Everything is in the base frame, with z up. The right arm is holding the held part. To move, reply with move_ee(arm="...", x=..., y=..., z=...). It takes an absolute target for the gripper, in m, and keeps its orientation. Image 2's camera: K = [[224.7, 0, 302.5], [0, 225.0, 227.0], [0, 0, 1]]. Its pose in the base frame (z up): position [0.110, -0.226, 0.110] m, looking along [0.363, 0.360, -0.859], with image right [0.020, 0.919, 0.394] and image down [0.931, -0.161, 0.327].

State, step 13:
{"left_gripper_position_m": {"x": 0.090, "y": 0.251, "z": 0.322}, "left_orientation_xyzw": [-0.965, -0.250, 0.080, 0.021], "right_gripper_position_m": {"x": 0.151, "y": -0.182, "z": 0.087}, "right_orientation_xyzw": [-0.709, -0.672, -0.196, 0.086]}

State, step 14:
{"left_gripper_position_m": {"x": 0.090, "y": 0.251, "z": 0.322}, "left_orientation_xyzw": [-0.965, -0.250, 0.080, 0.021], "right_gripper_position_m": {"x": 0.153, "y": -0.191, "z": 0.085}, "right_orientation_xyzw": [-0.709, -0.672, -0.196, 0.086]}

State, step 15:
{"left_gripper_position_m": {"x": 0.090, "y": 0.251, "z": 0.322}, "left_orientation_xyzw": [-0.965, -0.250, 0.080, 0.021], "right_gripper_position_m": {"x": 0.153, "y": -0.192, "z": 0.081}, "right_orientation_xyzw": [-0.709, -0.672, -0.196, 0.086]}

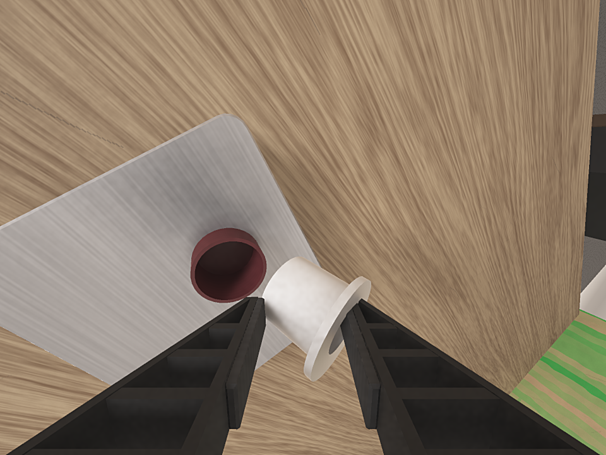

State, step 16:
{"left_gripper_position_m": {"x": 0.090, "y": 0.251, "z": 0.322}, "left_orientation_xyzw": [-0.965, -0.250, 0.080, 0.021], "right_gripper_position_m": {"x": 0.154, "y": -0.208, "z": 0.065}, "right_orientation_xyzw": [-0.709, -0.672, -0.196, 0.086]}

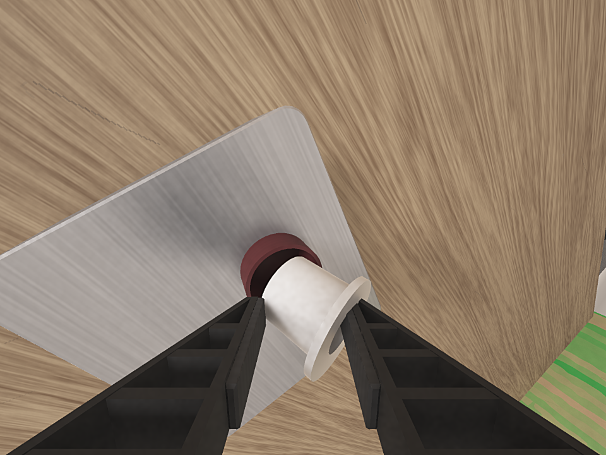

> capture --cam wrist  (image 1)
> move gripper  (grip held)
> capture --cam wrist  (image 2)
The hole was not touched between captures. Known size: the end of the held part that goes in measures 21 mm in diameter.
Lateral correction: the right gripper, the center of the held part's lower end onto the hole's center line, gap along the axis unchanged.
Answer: move_ee(arm="right", x=0.156, y=-0.206, z=0.065)
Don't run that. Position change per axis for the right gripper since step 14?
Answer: {"x": 0.001, "y": -0.017, "z": -0.020}
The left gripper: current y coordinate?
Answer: 0.251 m
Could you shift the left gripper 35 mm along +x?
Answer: move_ee(arm="left", x=0.125, y=0.251, z=0.322)
